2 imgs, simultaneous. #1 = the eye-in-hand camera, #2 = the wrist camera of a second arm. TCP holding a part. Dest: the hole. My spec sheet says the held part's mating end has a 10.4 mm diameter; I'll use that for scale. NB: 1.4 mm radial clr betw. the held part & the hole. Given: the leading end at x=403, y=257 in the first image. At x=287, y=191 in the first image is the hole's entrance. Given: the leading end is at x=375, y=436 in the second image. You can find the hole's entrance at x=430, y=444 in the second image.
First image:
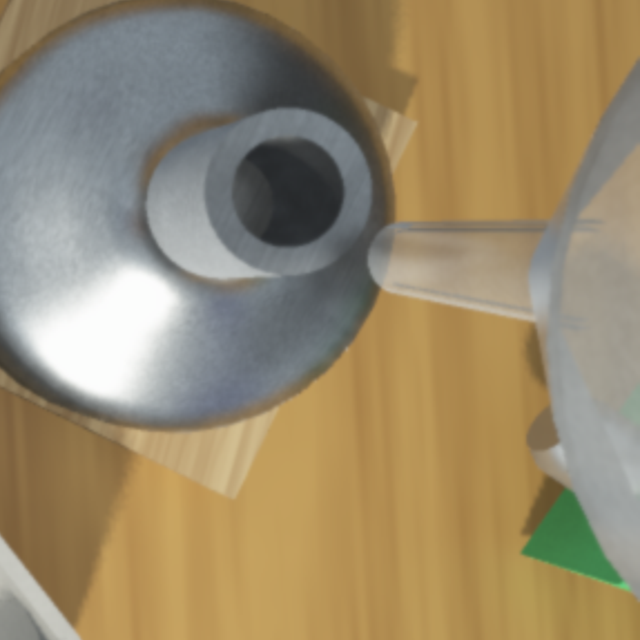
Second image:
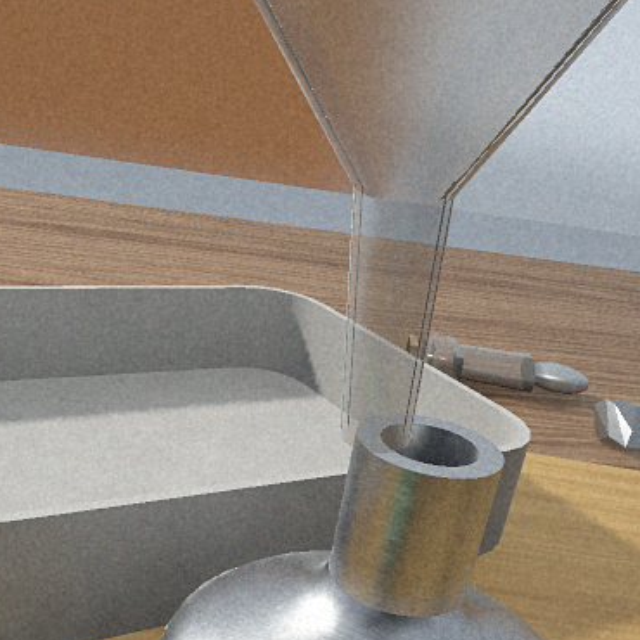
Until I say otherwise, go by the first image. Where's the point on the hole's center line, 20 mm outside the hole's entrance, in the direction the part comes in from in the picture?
x=373, y=175
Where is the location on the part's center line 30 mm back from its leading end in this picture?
x=598, y=275
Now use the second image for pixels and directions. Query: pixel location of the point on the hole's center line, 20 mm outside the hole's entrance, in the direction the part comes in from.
x=467, y=292
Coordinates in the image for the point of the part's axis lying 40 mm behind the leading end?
x=420, y=58
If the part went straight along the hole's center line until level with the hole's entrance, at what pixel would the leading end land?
x=368, y=468
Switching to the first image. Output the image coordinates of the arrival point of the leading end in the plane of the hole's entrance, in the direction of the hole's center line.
x=384, y=258
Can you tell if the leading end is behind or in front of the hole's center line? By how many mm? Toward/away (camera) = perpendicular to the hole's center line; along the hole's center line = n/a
Behind, 10.3 mm
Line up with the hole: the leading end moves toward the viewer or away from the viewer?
Toward
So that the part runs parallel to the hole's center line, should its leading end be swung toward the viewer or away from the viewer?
Away
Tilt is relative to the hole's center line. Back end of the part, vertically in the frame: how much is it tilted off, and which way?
5°, down
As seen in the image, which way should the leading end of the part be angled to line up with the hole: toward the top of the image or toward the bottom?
bottom
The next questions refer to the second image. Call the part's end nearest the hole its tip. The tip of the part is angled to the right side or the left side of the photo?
It is angled to the right side.
